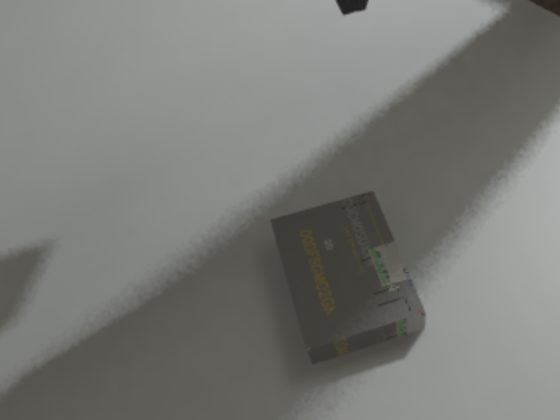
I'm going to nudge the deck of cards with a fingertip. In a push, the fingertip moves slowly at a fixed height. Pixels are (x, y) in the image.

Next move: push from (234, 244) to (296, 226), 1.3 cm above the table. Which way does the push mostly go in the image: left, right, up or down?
right

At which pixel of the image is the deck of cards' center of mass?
(344, 271)

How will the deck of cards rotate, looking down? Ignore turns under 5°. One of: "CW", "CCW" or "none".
CW
